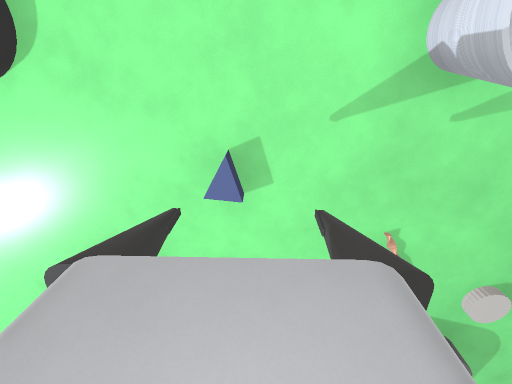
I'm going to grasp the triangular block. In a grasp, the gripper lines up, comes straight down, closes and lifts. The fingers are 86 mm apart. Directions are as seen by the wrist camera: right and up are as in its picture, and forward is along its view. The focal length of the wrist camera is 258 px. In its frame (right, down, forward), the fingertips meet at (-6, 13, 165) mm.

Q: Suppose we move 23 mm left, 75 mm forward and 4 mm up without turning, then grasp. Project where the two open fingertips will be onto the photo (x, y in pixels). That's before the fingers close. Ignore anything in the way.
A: (180, 200) and (271, 201)

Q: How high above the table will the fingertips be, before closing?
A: 9 mm

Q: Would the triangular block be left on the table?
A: Yes.

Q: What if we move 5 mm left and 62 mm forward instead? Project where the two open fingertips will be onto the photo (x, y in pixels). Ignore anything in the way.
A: (196, 205) and (293, 207)

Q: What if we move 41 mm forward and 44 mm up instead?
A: (195, 152) and (303, 153)
